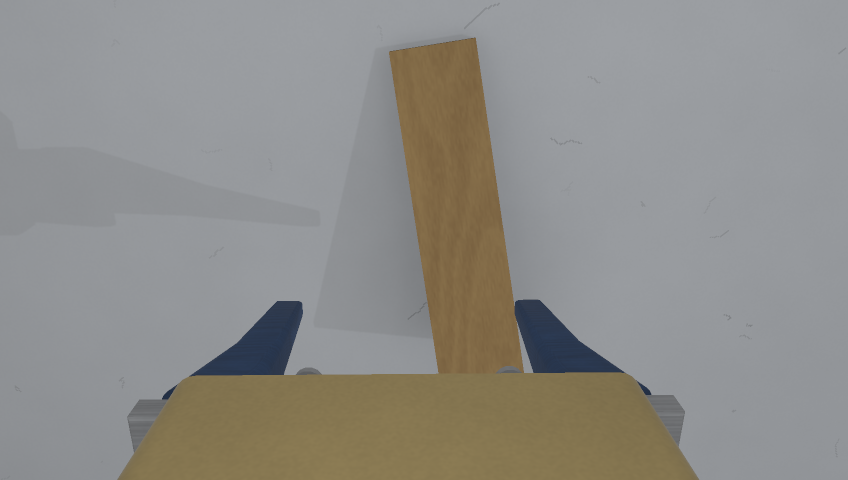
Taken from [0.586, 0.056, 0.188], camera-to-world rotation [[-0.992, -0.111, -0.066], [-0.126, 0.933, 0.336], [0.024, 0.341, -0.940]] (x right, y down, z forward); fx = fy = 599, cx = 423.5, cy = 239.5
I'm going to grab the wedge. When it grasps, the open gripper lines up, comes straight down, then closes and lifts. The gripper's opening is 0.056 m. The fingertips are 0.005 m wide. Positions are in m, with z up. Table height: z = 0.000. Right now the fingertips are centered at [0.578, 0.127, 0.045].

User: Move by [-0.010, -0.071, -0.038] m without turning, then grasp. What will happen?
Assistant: The fingers miss it, and close on air.

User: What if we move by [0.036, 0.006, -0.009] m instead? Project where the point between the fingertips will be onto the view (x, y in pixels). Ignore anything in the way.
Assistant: [278, 299]

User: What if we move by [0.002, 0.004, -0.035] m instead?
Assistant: [402, 269]

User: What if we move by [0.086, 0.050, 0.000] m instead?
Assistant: [84, 436]

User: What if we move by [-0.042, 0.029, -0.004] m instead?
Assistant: [538, 405]

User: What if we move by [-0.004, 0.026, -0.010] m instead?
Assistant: [411, 372]
